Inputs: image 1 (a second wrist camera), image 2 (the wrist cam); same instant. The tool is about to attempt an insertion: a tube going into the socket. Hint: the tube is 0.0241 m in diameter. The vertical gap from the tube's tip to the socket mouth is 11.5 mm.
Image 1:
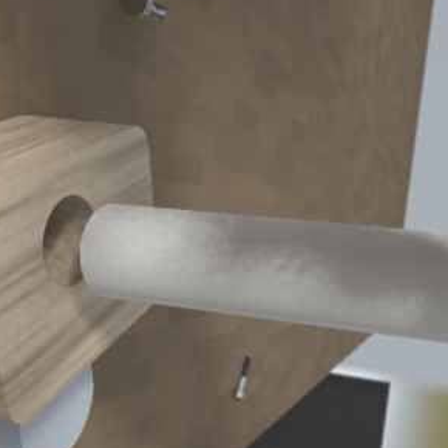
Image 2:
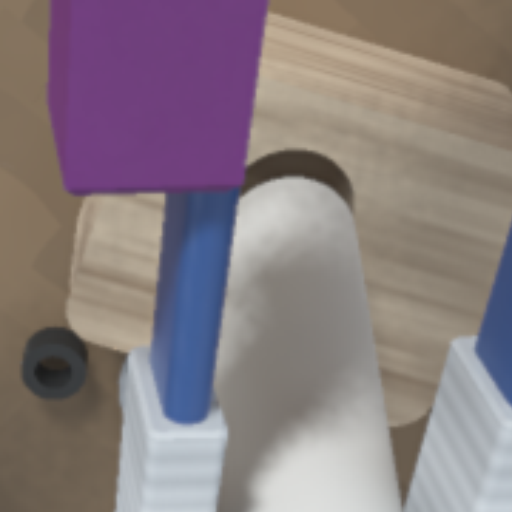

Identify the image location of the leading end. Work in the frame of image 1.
(110, 250)
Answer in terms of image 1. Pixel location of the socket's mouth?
(71, 241)
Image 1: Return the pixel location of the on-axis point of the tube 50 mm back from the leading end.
(290, 270)
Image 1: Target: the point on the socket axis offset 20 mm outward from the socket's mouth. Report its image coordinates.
(141, 250)
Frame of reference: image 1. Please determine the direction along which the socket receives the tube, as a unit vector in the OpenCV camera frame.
[-0.97, -0.14, 0.19]
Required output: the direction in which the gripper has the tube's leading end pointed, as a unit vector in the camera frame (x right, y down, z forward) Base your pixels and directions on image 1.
[-0.95, -0.11, 0.29]
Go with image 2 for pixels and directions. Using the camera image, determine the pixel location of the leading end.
(286, 243)
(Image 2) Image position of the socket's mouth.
(287, 212)
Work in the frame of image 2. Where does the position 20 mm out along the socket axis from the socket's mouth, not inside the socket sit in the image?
(294, 262)
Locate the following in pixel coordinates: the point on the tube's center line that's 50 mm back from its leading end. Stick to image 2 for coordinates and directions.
(292, 369)
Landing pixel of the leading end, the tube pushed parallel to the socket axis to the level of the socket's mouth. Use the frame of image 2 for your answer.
(282, 215)
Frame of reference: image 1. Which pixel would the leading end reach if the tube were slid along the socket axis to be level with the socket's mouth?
(70, 245)
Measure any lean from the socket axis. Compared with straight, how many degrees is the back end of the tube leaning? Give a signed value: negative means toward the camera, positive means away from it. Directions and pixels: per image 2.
-6°
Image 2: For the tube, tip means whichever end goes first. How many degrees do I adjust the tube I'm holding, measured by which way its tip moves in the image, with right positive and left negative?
-2°
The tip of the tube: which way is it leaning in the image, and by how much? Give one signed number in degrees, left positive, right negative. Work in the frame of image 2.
-2°
